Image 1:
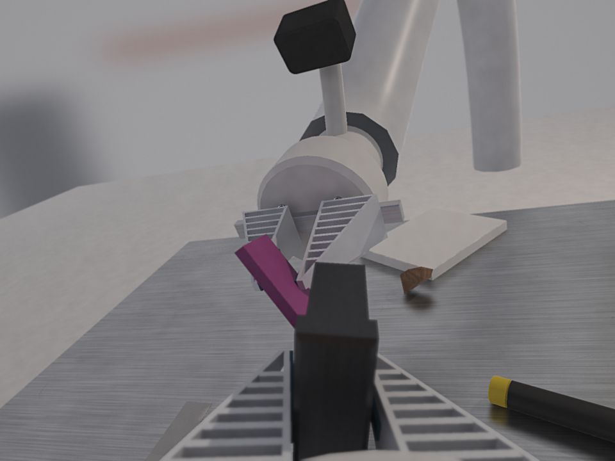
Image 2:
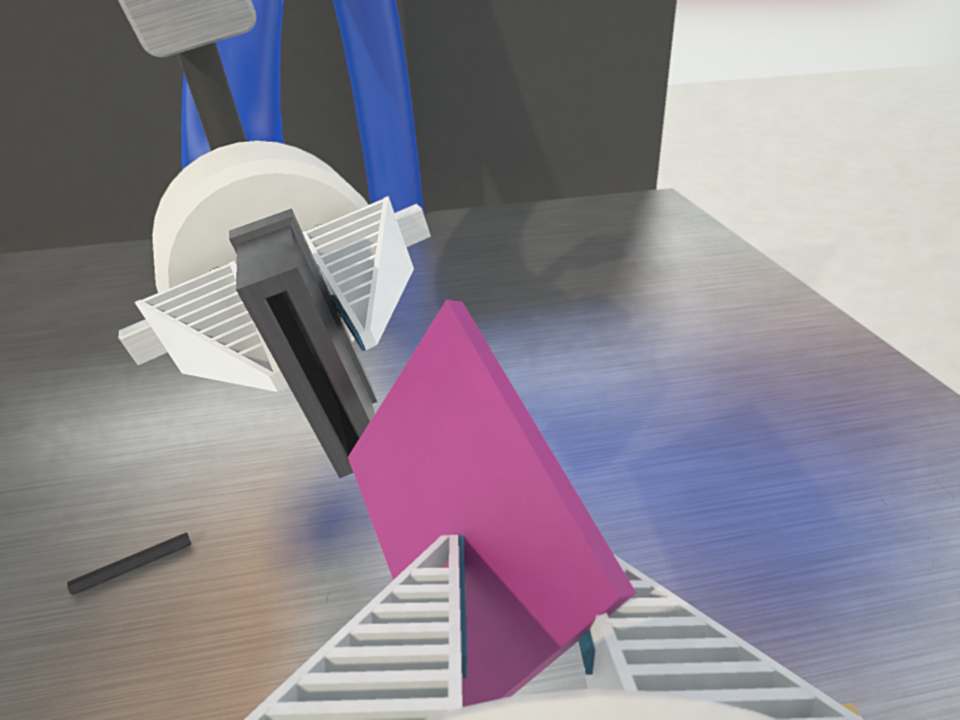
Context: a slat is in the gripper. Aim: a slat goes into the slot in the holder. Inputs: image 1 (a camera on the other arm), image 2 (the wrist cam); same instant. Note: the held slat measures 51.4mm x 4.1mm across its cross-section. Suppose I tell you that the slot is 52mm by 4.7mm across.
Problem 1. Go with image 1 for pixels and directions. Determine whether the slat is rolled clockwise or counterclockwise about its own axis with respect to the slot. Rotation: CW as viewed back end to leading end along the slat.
Clockwise

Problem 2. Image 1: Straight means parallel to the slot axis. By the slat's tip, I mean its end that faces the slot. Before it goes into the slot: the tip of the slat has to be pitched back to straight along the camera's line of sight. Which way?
Away from the lens

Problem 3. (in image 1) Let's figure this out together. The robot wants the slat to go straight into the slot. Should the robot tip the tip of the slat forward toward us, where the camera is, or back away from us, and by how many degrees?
Back away from us, 19 degrees.

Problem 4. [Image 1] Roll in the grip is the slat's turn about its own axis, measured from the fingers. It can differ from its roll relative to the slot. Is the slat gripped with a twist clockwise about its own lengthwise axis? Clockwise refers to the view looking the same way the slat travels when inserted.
Yes

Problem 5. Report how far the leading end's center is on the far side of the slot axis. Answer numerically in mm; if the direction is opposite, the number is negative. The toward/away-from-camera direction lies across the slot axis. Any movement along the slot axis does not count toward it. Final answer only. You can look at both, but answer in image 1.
-1

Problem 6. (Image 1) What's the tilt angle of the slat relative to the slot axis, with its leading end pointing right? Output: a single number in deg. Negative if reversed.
1

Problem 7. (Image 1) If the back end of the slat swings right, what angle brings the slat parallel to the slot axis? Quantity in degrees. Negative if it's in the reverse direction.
1

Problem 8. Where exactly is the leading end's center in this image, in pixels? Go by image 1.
(284, 307)

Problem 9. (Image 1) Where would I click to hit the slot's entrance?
(334, 352)

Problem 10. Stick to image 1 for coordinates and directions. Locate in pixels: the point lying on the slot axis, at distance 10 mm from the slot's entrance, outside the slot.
(335, 332)

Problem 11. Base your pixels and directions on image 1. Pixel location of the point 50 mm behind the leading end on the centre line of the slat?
(292, 281)

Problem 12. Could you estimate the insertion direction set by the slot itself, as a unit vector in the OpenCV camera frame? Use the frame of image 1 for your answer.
[-0.09, 0.37, -0.93]

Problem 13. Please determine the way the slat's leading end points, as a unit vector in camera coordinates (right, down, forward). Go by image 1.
[-0.02, 0.04, -1.00]

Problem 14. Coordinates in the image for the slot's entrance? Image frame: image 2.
(320, 384)

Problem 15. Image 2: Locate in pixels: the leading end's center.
(400, 385)

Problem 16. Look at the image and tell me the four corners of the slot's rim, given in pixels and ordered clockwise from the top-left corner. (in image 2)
(265, 299), (285, 292), (366, 453), (349, 460)

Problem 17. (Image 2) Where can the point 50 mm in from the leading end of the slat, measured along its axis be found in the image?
(495, 590)

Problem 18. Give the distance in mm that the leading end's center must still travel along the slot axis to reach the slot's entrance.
18 mm

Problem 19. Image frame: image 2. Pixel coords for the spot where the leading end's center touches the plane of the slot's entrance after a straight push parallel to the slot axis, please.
(386, 346)

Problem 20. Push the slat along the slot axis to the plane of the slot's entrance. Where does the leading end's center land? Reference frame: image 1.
(275, 338)
